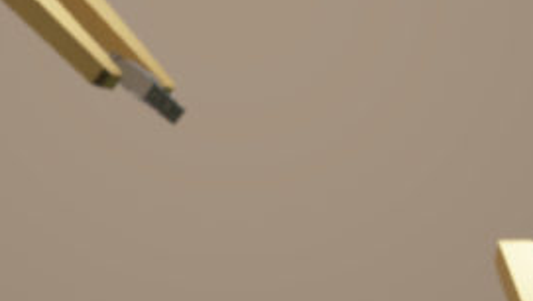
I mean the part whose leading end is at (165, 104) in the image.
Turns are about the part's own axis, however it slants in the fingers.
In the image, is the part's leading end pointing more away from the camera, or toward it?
Toward
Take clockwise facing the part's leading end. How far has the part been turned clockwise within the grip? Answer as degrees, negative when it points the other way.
15
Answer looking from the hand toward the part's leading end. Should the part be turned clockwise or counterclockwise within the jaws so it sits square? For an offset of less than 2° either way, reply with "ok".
Clockwise
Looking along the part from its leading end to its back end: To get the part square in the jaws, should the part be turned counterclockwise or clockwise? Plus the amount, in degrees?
15° counterclockwise
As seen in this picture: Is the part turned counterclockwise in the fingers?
No
